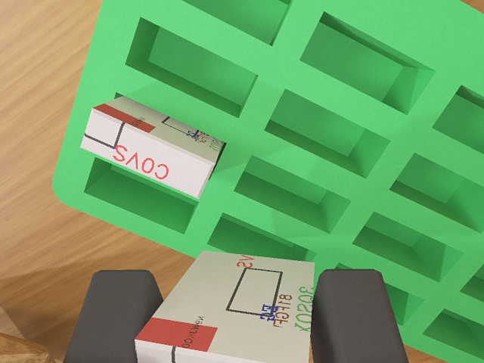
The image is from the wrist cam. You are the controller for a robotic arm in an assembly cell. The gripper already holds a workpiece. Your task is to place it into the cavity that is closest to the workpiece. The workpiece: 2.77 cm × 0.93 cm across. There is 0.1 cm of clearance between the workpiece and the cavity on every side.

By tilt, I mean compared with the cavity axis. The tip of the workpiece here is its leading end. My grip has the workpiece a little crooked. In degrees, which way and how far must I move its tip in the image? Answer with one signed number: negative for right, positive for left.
11°
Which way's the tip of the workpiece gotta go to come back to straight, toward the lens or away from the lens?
Toward
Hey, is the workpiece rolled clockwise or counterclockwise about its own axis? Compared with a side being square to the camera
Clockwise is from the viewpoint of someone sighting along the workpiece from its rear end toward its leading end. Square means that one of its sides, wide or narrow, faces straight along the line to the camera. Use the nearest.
Counterclockwise
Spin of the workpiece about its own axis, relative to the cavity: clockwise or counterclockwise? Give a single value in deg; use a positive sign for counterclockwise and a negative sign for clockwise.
26
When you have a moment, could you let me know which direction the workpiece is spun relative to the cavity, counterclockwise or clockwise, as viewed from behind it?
Counterclockwise
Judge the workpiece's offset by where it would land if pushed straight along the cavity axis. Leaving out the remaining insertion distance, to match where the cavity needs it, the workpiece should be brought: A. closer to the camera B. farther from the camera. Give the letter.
B
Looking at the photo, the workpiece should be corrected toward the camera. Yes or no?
No
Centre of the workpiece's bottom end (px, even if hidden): (256, 272)
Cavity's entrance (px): (262, 248)
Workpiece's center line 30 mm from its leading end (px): (223, 360)
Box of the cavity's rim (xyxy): [206, 212, 317, 282]
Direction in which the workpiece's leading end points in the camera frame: [0.23, -0.25, 0.94]
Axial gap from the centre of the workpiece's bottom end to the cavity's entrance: 13 mm
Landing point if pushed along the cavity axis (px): (256, 243)
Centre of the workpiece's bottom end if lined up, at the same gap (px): (263, 277)
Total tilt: 13°
